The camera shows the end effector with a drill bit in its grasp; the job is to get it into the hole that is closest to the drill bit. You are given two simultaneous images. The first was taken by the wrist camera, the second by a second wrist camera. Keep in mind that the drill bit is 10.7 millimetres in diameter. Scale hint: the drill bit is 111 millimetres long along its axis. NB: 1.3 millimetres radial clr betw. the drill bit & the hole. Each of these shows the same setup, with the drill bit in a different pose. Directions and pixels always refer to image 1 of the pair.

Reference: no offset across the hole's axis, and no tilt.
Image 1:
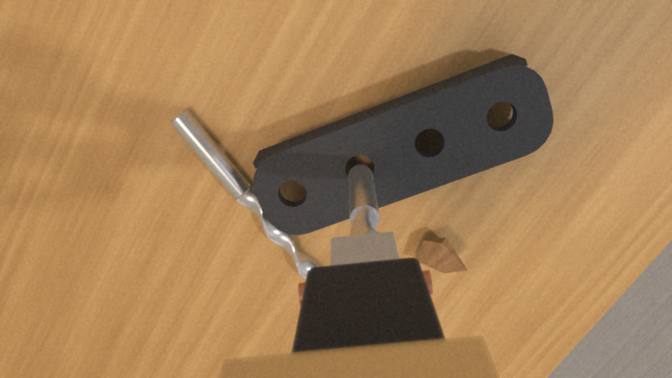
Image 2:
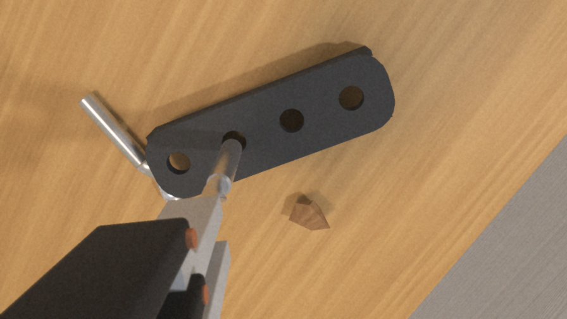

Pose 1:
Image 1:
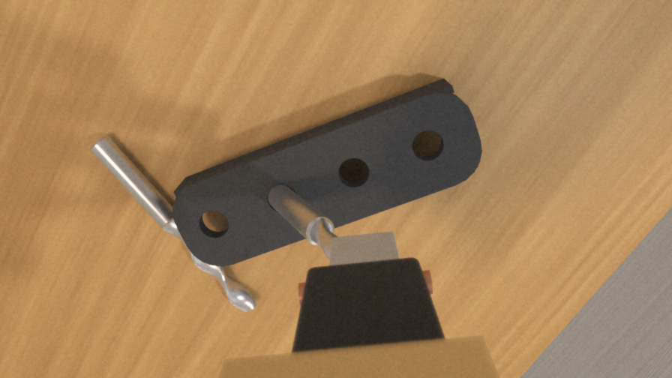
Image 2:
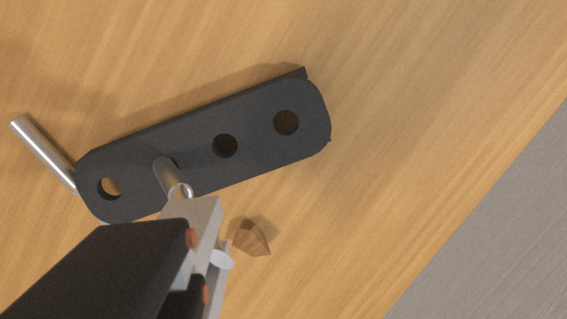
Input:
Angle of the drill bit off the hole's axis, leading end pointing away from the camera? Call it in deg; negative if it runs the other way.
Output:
12

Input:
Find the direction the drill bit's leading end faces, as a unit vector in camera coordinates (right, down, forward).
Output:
[-0.39, -0.24, 0.89]

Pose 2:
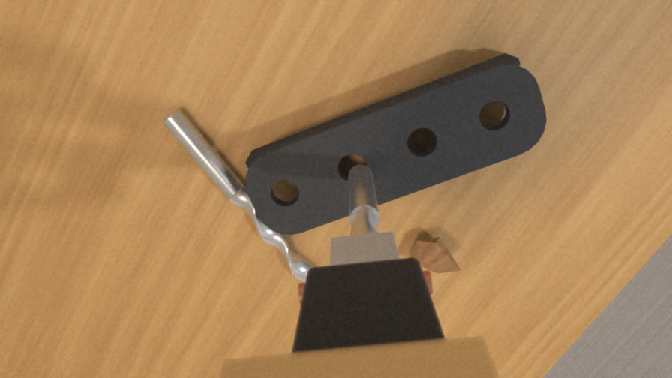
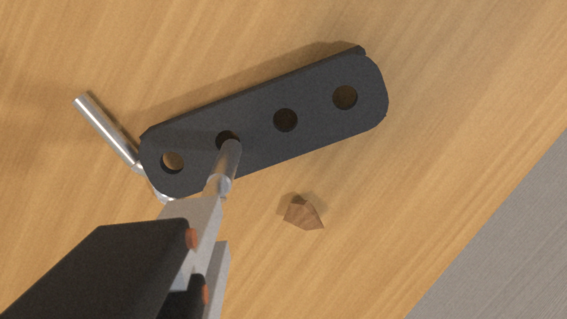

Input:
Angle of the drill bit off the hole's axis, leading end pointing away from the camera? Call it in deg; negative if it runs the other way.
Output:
0

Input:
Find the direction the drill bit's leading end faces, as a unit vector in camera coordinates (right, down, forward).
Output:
[0.01, -0.34, 0.94]
